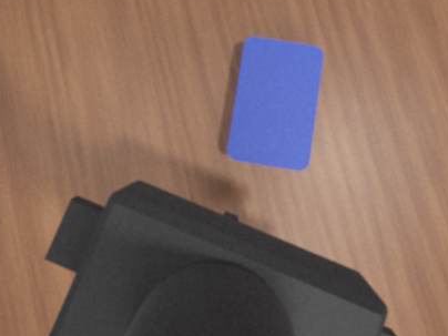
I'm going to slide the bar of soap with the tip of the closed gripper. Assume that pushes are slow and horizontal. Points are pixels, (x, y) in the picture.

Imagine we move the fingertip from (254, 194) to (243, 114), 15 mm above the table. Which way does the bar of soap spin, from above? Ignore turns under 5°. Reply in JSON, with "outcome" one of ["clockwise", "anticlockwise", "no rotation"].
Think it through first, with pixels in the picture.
In the picture, it goes mostly up.
The center of mass is at (274, 103).
The push's line passes left of the center of mass.
Pushing up, left of the center of mass, turns it clockwise.
Answer: {"outcome": "clockwise"}
